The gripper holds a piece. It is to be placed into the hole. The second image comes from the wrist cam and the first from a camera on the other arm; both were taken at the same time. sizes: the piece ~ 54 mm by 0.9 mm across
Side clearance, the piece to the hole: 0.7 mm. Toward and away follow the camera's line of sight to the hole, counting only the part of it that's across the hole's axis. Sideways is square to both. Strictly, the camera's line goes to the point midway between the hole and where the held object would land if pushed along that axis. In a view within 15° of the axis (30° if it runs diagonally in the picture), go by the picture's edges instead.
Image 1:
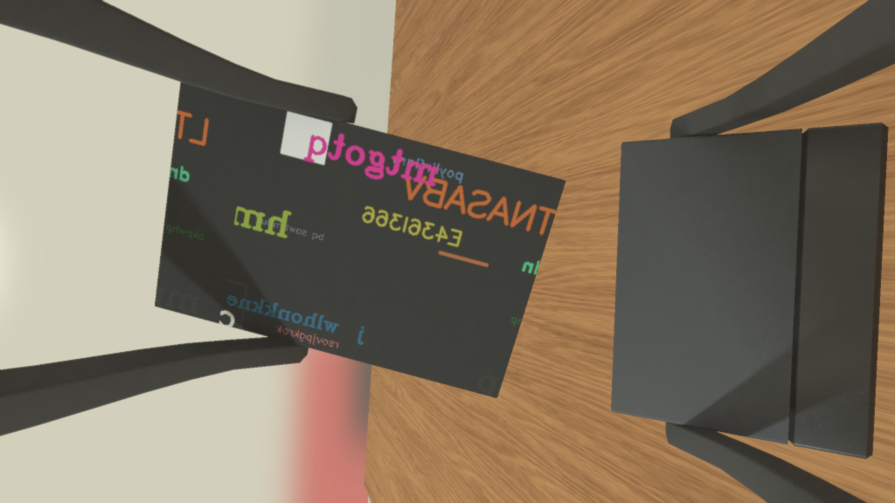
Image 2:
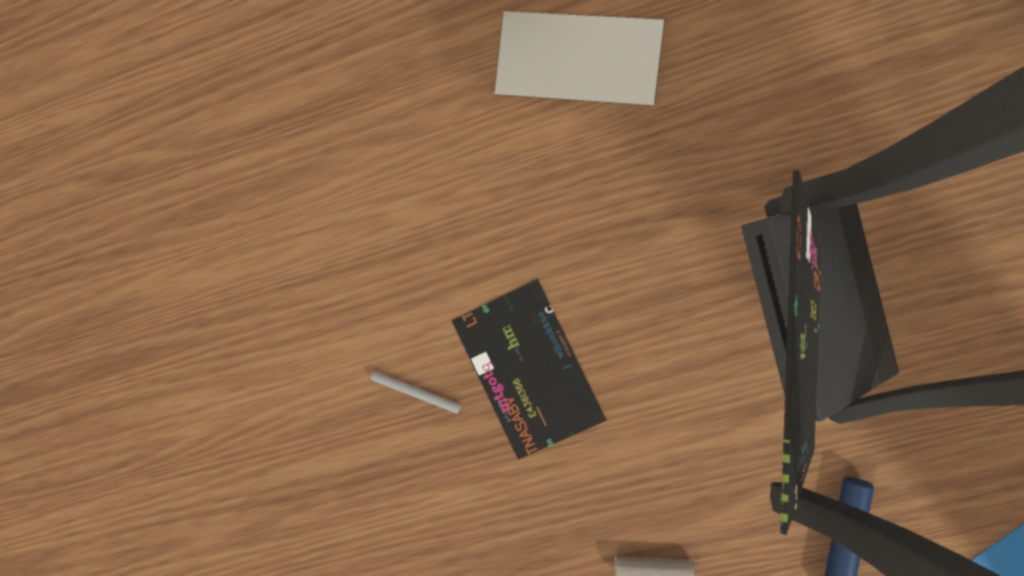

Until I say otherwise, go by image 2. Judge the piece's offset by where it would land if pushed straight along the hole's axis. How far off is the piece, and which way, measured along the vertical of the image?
10.8 mm toward the bottom
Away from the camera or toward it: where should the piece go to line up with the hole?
Away from it
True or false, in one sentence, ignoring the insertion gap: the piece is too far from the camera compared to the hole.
False, it is not too far from the camera.
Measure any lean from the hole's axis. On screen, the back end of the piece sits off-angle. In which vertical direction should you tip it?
Down
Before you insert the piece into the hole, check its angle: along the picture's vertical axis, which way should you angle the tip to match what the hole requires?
Up
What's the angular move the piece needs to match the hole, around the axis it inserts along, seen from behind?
10 degrees counterclockwise
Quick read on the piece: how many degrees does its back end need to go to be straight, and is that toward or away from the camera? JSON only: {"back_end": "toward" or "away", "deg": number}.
{"back_end": "away", "deg": 34}
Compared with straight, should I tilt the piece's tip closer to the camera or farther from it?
Closer to the camera.
